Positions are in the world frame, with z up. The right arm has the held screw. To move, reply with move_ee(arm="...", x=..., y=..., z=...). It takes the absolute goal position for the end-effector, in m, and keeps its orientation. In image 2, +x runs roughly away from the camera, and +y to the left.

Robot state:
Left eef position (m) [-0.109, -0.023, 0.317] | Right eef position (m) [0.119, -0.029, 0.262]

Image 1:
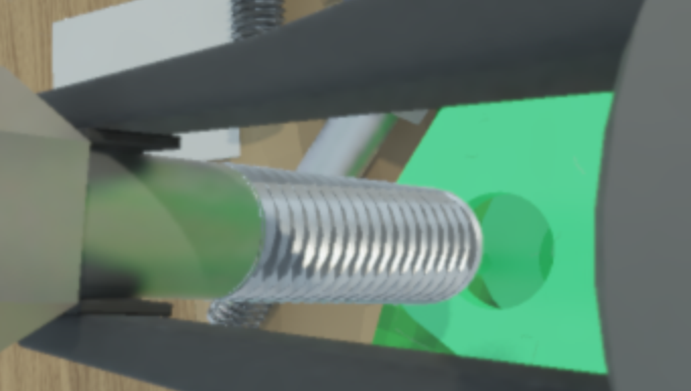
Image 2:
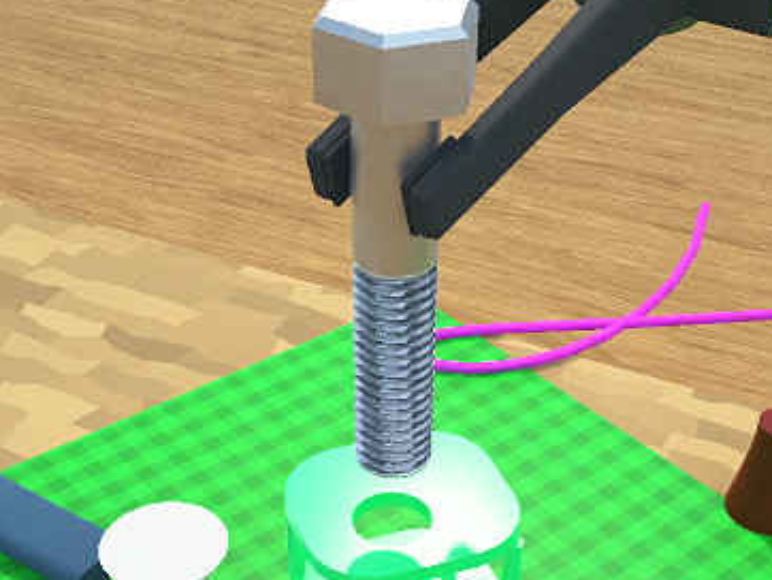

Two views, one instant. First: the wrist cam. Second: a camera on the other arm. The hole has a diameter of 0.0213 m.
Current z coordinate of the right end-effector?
0.262
